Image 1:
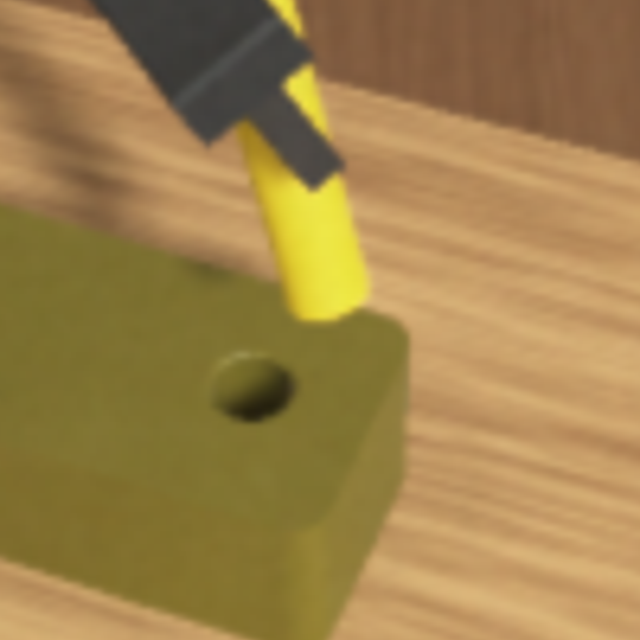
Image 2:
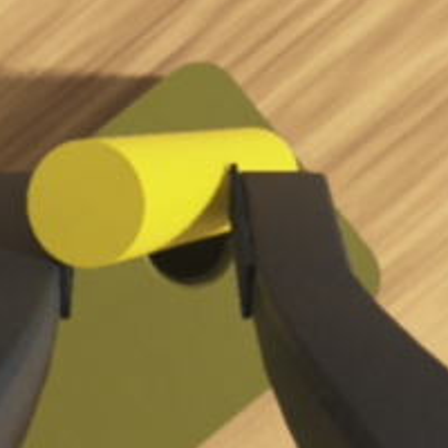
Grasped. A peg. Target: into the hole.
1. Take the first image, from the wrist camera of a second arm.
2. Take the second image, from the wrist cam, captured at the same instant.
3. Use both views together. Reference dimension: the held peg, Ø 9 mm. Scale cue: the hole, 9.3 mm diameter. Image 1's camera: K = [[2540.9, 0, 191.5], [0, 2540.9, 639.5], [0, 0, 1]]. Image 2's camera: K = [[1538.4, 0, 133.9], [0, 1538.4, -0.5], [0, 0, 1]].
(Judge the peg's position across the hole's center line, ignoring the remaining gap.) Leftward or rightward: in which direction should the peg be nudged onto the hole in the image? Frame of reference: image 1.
Leftward
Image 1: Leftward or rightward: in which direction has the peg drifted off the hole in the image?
Rightward
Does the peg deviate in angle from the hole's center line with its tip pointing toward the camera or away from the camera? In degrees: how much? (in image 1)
17.0° toward
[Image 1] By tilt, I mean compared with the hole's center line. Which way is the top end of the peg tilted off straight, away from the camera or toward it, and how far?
Away from the camera, 17.0 degrees
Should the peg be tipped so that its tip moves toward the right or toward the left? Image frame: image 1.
Its tip should move toward the left.
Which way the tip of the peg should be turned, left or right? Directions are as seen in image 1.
It should be turned to the left.
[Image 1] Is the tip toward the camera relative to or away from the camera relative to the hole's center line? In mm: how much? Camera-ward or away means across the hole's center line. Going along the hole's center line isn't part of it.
1.6 mm toward
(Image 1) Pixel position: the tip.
(328, 295)
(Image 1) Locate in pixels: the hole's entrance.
(252, 386)
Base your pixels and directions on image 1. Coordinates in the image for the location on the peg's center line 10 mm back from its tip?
(305, 215)
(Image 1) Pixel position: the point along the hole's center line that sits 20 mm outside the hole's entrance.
(245, 267)
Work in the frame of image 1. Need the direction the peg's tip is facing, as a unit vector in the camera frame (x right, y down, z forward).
[0.27, 0.74, 0.62]
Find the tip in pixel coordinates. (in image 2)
(251, 174)
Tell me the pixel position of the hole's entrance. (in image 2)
(188, 241)
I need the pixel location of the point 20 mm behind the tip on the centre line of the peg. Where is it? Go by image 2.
(184, 186)
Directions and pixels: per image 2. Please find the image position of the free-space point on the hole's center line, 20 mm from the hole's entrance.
(196, 249)
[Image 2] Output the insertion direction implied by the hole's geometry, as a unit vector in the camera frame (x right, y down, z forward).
[0.00, 0.12, 0.99]
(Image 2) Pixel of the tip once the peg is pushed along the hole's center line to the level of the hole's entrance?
(239, 175)
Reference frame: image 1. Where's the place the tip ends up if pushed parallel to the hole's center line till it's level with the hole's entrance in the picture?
(329, 394)
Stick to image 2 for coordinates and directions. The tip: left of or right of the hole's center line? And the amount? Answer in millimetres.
5.4 mm right
